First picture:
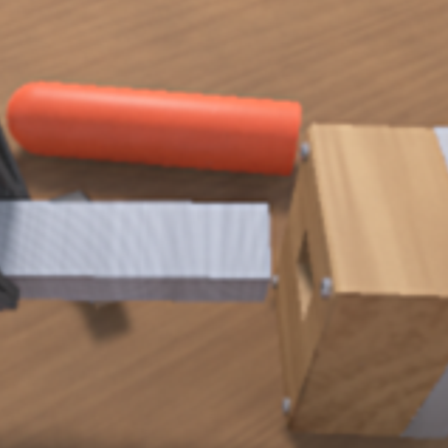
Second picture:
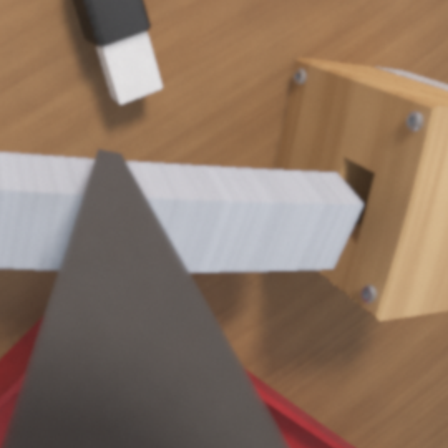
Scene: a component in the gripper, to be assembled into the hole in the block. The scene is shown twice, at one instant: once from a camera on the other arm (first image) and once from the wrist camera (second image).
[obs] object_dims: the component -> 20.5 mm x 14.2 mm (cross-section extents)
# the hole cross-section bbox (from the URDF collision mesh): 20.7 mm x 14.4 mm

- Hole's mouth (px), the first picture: (304, 274)
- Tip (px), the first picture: (266, 254)
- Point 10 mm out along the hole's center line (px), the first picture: (267, 272)
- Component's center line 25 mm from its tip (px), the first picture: (168, 252)
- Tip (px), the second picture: (335, 220)
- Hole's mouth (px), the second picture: (350, 200)
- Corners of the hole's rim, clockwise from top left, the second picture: (344, 156), (375, 173), (356, 244), (327, 224)
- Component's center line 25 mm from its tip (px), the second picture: (252, 220)
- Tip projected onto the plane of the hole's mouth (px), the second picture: (369, 220)
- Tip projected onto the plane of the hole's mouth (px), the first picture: (312, 255)
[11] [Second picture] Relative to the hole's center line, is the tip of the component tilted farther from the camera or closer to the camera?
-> Closer
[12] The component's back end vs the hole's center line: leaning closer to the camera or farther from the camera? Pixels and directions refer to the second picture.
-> Farther
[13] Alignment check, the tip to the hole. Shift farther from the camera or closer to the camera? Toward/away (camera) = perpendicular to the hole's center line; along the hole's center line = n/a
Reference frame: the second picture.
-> Farther
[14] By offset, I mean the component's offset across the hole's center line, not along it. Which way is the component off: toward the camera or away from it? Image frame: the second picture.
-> Toward the camera, 8.1 mm.
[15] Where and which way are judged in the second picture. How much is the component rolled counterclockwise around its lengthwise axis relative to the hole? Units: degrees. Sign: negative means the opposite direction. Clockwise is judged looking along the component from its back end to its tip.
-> -14
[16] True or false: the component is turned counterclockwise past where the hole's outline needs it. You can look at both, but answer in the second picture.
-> False
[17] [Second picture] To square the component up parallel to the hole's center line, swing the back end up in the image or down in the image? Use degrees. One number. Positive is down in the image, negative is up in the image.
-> 1
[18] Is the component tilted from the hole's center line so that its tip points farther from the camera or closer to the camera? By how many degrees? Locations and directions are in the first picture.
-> 2° closer
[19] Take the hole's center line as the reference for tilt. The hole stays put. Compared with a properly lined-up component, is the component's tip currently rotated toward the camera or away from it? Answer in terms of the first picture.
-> The tip is rotated 2° toward the camera.
